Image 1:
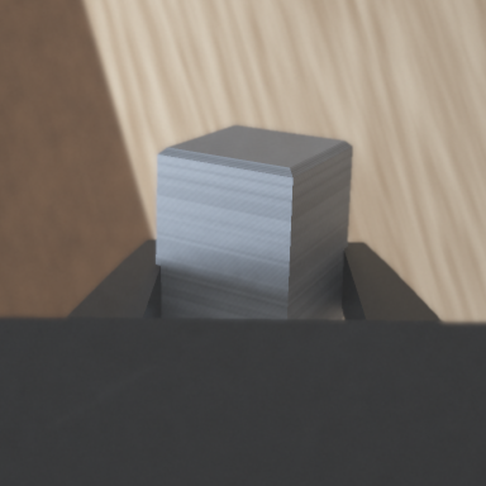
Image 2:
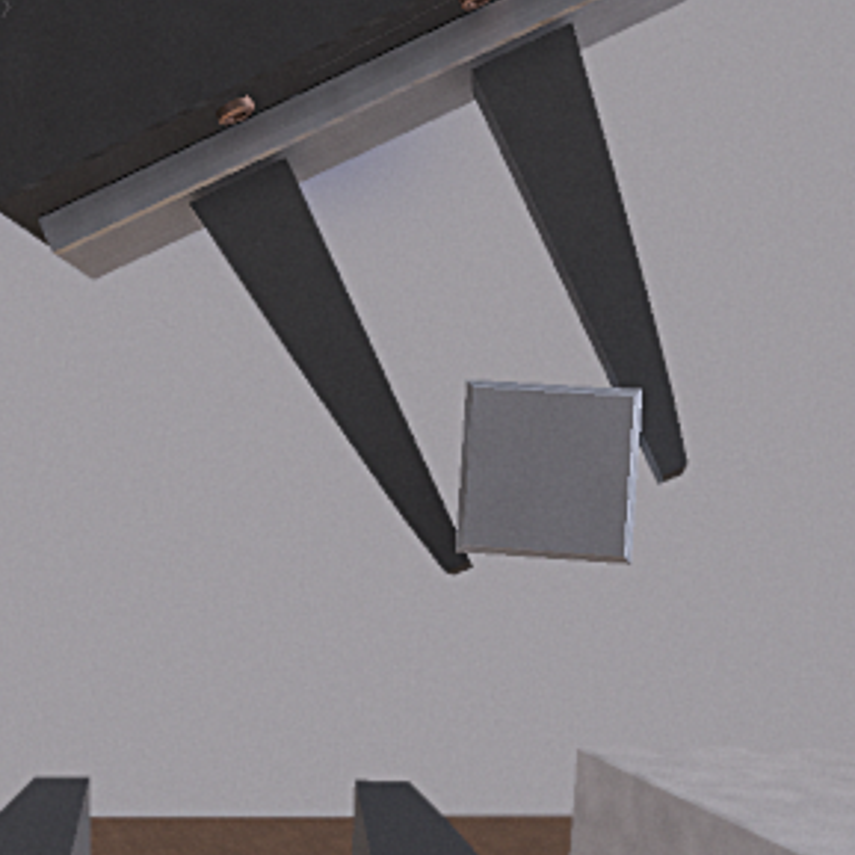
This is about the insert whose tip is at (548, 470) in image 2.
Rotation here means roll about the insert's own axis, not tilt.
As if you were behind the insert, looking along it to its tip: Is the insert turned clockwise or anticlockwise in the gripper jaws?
Anticlockwise
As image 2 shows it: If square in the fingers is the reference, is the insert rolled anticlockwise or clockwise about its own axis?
Clockwise
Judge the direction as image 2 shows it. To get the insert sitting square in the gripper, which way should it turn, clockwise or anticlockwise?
Anticlockwise
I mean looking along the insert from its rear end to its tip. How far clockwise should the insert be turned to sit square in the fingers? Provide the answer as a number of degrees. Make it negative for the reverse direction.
28
